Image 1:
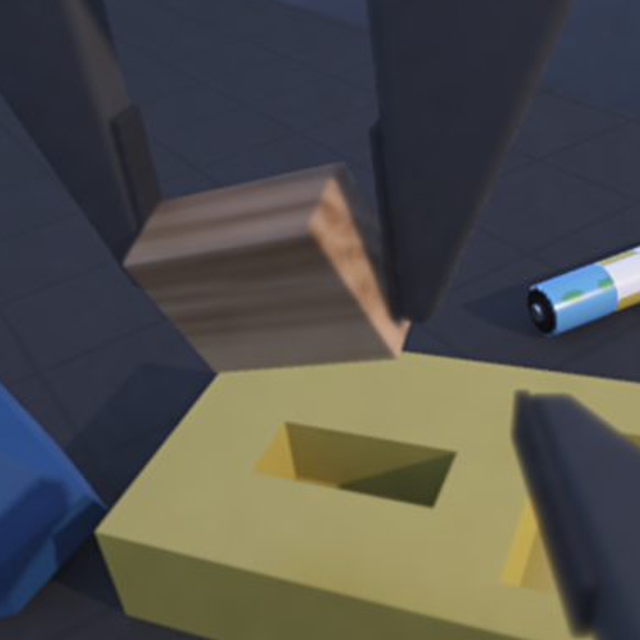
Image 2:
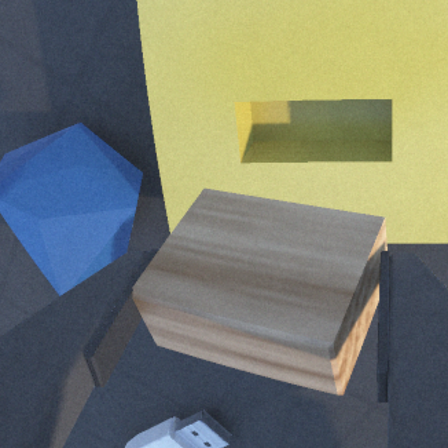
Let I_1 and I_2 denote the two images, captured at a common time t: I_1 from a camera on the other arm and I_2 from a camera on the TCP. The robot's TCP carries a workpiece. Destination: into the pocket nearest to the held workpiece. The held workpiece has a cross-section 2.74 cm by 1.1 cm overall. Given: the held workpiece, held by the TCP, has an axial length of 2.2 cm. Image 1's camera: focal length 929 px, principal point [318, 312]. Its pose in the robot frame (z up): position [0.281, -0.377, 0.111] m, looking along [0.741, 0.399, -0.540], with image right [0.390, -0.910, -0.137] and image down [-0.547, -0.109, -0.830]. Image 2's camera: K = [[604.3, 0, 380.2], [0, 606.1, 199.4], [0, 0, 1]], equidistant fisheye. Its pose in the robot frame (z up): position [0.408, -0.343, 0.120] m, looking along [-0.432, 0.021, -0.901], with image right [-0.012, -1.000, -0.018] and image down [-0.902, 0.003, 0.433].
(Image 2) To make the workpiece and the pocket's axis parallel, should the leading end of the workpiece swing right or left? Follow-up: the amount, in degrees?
9 degrees left
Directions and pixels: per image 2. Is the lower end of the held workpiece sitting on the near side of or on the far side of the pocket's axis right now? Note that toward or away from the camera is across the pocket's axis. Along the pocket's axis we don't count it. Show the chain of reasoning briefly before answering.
Image 2: leading end at [296, 228], pocket at [313, 131]
Image 1: leading end at [316, 335], pocket at [353, 461]
Let g be the gap along the axis, d the offset away from image 2's camera, and s the offset to the right in image 2
s ≈ 2.2 mm
In image 2 it looks 13.8 mm out along the axis: 0.35 g + 0.94 d - 0.03 s = 13.8
In image 1 it looks 16.4 mm out along the axis: 0.74 g - 0.45 d - 0.5 s = 16.4
Solving: g = 26.6 mm, d = 4.8 mm
Answer: Far side
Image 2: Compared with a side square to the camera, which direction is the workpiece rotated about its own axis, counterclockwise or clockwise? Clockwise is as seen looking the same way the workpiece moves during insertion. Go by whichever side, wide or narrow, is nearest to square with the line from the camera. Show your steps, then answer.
Across its leading end, its midline runs from [217, 214] to [384, 243]
Square to the camera, that would run from [216, 183] to [376, 272]
So it's rolled about 29° counterclockwise
Answer: Counterclockwise
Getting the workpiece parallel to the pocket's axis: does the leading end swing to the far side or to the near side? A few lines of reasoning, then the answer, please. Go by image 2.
If it were straight, the workpiece would be seen about 30° from end-on
It's seen about 50° from end-on
Its back end leans 50 - 30 = 20° to the far side, so its leading end points to the near side
Answer: Far side
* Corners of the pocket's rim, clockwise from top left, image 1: [284, 421], [457, 451], [433, 508], [251, 471]
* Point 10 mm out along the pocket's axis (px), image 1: [345, 409]
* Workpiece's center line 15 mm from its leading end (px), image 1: [256, 253]
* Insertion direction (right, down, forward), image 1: [0.14, 0.83, 0.54]
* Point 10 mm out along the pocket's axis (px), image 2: [306, 151]
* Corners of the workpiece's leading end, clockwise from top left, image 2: [209, 189], [382, 216], [386, 268], [224, 238]
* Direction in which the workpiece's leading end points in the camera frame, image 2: [0.28, -0.64, 0.72]
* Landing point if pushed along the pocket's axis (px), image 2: [316, 159]
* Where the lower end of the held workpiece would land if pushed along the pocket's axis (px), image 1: [342, 487]
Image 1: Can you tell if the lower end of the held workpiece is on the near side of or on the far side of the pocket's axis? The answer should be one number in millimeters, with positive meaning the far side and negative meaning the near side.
-4.9
